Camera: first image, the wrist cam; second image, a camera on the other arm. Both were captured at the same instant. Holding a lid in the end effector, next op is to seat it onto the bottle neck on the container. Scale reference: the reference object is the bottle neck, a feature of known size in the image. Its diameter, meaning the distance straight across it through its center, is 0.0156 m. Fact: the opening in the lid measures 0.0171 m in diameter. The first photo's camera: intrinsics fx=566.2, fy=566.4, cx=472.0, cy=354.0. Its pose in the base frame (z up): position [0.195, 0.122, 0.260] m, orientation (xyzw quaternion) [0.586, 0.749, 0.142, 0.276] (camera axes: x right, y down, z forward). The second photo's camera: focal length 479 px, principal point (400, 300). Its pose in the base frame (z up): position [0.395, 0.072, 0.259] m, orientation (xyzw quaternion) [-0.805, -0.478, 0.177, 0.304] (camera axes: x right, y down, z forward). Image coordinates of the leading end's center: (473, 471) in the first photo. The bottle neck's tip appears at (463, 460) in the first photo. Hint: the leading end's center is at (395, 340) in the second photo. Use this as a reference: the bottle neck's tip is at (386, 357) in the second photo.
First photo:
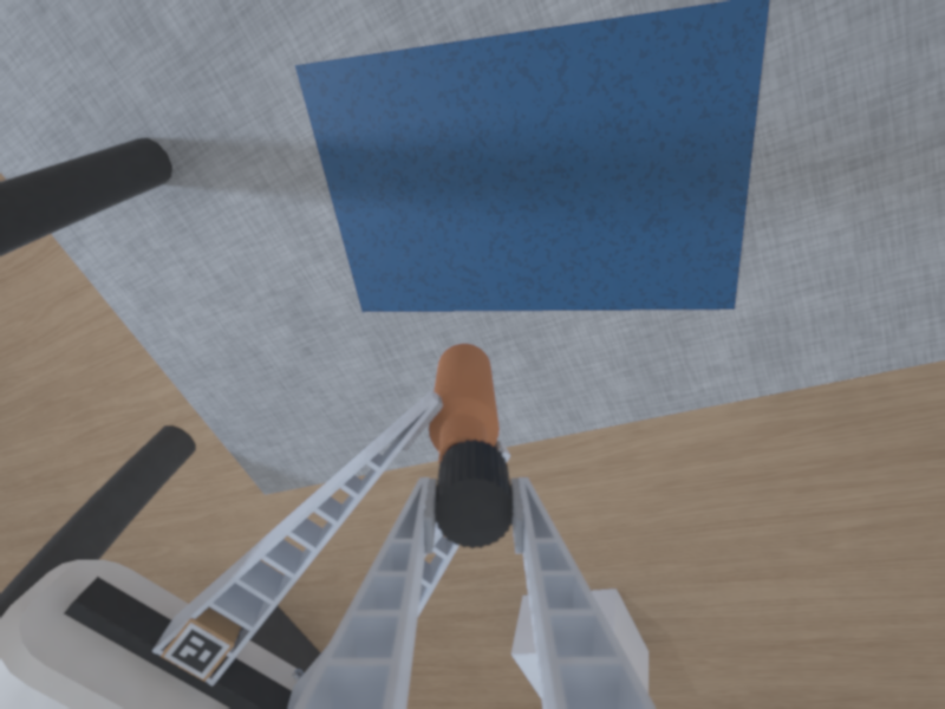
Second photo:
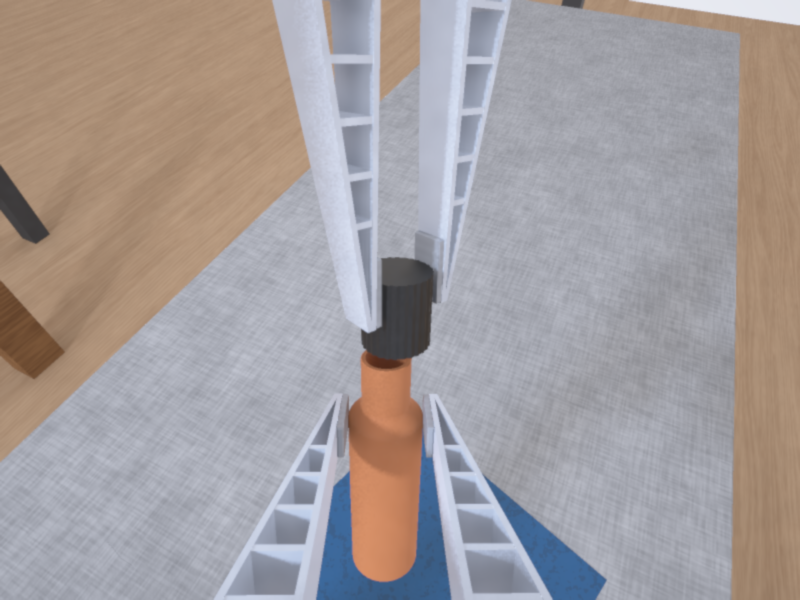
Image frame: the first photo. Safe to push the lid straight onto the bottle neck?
Not yet. Move the lid 3 mm left and 1 mm closer to the camera. Then push it straight on.

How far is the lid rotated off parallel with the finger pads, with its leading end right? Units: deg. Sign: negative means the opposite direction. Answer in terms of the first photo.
0

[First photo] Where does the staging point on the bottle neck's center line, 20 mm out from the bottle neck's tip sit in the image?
(463, 494)

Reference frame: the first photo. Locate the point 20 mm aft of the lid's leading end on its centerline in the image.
(474, 508)

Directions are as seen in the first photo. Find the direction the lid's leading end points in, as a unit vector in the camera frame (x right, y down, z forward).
[-0.01, -0.29, 0.96]

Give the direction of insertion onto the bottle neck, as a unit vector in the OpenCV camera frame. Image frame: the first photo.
[-0.01, -0.29, 0.96]

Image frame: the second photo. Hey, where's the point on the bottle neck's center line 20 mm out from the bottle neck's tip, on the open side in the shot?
(386, 298)

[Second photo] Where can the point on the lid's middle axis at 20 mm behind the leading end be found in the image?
(396, 280)

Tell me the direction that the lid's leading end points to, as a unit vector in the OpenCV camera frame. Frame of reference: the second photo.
[-0.02, 0.89, 0.45]

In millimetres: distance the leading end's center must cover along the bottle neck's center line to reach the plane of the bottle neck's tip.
5 mm

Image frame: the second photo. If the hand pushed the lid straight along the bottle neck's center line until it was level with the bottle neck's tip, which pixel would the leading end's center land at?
(395, 355)

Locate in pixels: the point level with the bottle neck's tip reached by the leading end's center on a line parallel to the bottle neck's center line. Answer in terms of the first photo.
(473, 462)
